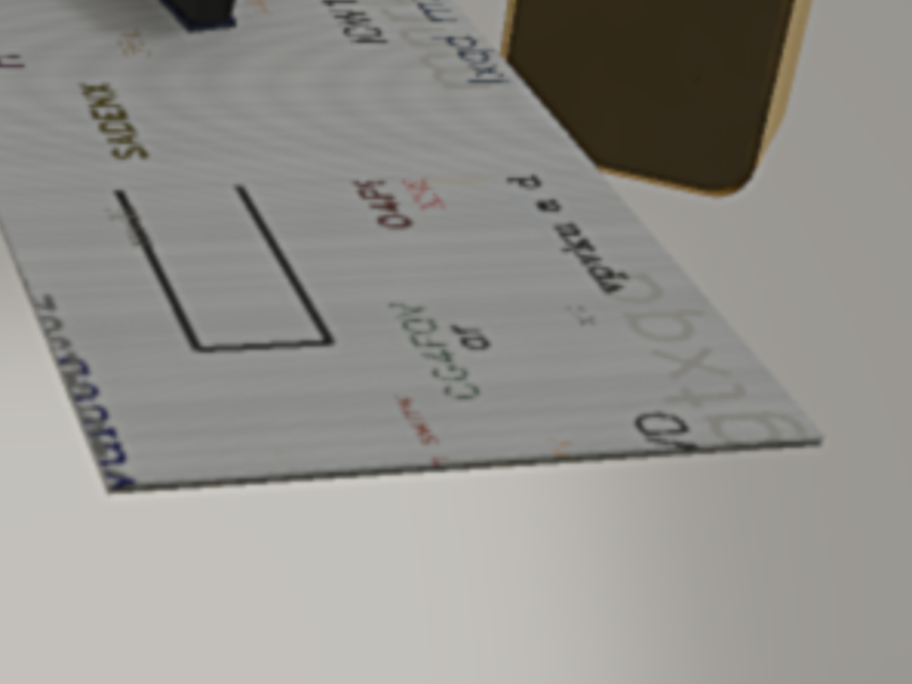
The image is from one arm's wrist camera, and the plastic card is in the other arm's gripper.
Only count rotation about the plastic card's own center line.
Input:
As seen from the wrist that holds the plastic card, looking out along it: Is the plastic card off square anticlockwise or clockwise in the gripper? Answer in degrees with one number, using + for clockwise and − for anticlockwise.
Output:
-3
